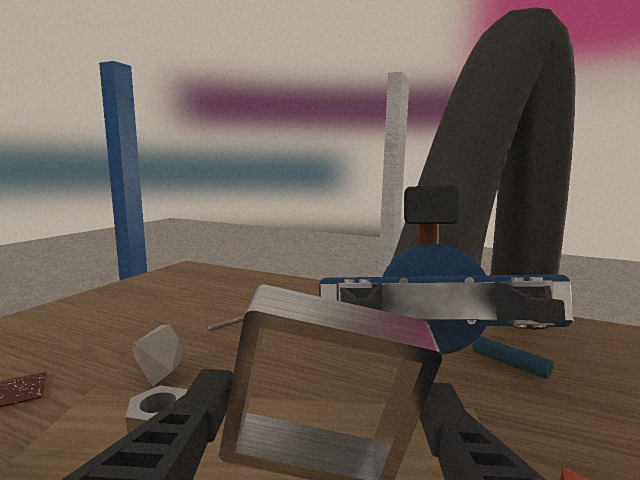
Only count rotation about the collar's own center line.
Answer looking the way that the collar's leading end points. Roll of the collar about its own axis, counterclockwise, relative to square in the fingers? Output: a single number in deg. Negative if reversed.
-10.7

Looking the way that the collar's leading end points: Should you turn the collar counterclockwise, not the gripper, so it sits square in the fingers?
Yes

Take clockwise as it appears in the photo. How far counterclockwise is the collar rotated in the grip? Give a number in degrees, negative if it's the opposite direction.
-10.7

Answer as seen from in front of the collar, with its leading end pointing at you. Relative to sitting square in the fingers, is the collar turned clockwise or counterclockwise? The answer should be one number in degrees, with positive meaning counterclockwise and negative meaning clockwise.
10.7
